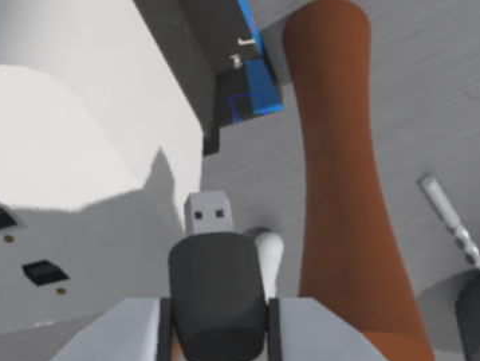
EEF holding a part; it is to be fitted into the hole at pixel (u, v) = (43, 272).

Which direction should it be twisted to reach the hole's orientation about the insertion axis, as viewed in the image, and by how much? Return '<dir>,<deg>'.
counterclockwise,22
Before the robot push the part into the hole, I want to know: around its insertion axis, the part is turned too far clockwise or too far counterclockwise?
Too far clockwise
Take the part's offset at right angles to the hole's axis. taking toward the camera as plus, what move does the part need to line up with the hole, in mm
-29.0 mm
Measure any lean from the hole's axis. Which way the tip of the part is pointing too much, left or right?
It points too much to the left.
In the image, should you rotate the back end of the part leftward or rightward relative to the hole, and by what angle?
Leftward, 6°
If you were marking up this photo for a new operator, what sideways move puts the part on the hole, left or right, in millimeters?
Left, 28.3 mm
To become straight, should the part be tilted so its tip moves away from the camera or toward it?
It should be tilted so its tip moves toward the camera.
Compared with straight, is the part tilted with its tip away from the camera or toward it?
It's tilted with its tip away from the camera.
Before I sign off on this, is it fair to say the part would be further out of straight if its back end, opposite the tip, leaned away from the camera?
No
